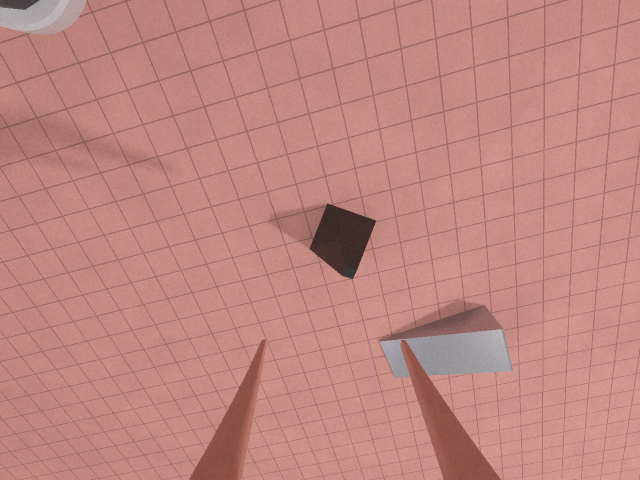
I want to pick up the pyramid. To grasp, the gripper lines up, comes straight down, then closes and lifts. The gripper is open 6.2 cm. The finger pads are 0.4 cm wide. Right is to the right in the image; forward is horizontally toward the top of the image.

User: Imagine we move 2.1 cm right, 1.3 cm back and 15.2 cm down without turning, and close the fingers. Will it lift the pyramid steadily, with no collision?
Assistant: Yes.
